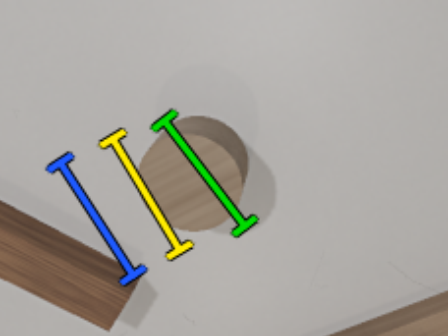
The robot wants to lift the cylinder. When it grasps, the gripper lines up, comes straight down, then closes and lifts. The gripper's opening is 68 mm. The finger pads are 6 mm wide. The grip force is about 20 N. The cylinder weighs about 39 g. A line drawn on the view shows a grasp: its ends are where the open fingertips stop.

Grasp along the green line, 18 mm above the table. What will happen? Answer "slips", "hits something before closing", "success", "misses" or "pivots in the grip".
success
